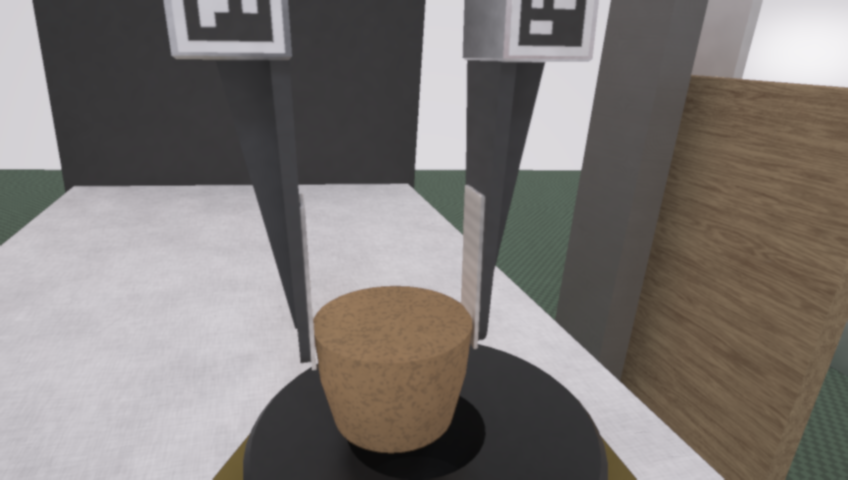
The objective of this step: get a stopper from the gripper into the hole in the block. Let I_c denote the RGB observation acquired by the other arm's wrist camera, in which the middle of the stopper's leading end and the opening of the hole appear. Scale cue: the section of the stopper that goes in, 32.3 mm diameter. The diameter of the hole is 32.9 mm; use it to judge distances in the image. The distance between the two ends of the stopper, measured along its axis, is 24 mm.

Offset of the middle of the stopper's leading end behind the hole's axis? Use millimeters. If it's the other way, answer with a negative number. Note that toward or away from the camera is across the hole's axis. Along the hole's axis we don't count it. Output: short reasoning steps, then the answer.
Leading end at [393, 410], hole at [416, 426]
Gap along the axis ≈ 5.7 mm
Pushed straight in, it lands at [394, 430]
Its miss has a component of 3.1 px toward the viewer
Scale that way ≈ 2.87 px/mm
Offset = 3.1 / 2.87 = 1.1 mm
=> -1.1

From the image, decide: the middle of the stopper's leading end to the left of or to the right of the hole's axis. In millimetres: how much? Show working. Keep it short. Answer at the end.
Leading end at [393, 410], hole at [416, 426]
Gap along the axis ≈ 5.7 mm
Pushed straight in, it lands at [394, 430]
Its miss has a component of 22.0 px to the left
Scale that way ≈ 4.24 px/mm
Offset = 22.0 / 4.24 = 5.2 mm
=> left, 5.2 mm

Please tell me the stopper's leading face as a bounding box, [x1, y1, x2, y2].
[334, 376, 452, 451]

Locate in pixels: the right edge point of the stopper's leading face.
[452, 409]

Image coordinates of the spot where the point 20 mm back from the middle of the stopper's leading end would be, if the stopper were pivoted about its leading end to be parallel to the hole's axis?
[392, 333]
